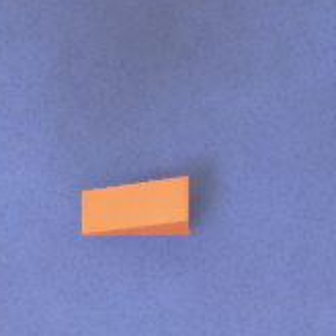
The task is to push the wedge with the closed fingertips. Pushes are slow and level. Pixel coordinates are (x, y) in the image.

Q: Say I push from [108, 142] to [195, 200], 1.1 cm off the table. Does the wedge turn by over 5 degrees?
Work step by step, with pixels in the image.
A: In the image, it goes mostly right.
The center of mass is at [149, 208].
The push's line passes above the center of mass.
Pushing right, above the center of mass, turns it clockwise.
Answer: Yes.
